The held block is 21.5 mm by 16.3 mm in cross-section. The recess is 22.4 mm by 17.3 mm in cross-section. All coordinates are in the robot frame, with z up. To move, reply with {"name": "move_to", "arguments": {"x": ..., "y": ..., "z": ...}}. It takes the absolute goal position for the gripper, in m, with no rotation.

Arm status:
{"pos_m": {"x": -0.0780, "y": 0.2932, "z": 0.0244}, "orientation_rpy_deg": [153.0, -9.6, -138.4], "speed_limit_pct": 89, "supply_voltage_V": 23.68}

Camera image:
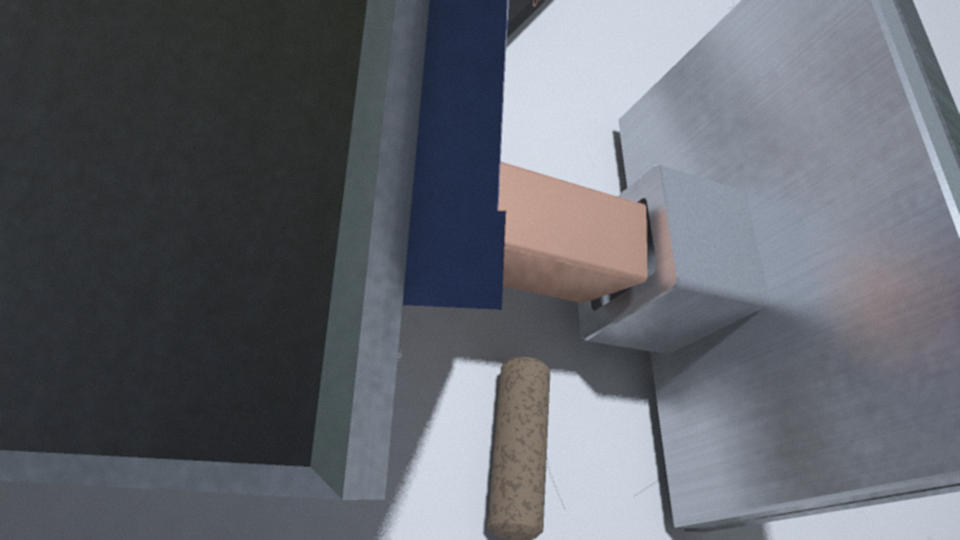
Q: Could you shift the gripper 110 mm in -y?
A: {"name": "move_to", "arguments": {"x": -0.0780, "y": 0.1832, "z": 0.0244}}
